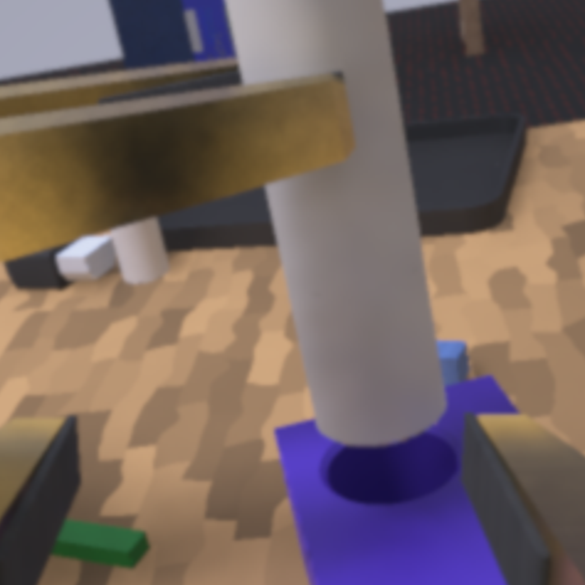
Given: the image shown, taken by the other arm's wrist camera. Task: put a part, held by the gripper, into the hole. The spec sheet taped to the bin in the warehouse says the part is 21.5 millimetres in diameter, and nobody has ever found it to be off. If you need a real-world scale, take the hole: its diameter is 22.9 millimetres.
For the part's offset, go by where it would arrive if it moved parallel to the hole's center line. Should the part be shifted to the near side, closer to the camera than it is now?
No
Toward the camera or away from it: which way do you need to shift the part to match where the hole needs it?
Away
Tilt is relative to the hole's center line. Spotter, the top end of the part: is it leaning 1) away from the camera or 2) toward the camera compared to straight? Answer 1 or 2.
1
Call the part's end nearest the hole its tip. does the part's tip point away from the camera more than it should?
no
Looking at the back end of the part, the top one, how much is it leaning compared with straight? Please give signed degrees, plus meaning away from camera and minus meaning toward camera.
+4°
